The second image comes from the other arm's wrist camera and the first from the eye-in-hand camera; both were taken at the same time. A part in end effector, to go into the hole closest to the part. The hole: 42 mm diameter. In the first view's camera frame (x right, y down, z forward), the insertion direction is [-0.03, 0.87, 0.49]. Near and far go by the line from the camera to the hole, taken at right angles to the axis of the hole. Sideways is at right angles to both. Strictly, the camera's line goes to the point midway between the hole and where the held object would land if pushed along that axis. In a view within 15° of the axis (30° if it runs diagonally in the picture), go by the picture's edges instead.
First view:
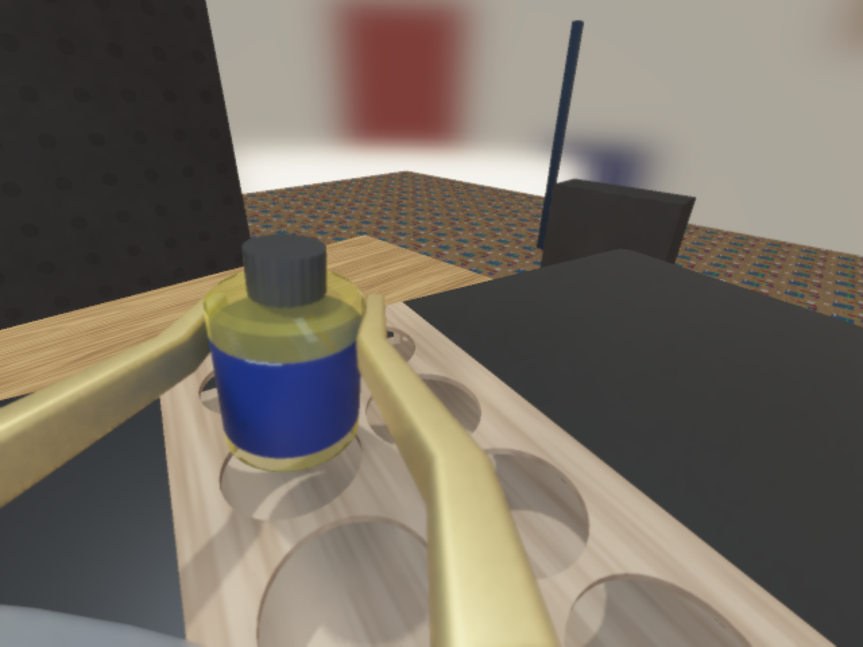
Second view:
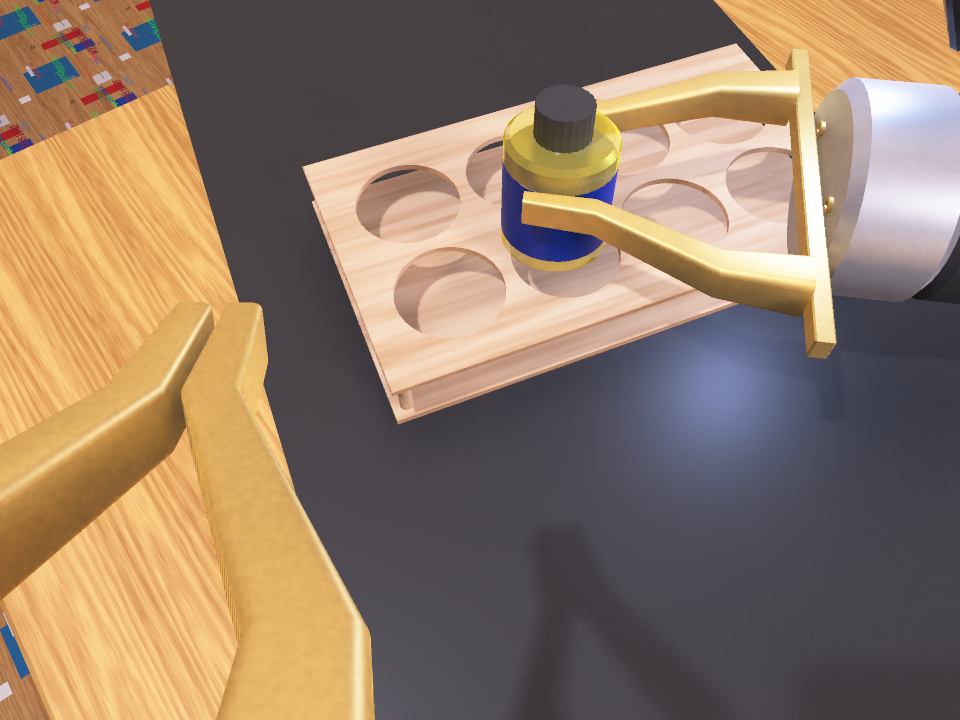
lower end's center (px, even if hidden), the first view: (295, 426)
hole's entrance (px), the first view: (293, 459)
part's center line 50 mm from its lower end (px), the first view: (287, 278)
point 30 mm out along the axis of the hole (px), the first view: (279, 381)
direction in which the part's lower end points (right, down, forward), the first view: [-0.12, 0.87, 0.48]
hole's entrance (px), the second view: (565, 253)
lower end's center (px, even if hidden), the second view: (552, 236)
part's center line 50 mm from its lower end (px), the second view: (563, 125)
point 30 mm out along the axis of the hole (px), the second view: (572, 198)
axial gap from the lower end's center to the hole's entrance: 8 mm
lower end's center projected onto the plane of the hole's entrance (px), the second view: (551, 251)
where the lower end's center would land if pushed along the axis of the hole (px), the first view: (298, 446)
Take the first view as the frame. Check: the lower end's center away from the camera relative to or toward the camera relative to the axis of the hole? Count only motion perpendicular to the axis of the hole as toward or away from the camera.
away
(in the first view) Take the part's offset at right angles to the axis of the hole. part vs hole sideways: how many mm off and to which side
2 mm, right
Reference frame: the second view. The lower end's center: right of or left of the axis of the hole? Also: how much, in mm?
left, 5 mm
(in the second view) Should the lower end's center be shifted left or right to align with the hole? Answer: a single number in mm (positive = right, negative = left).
+5
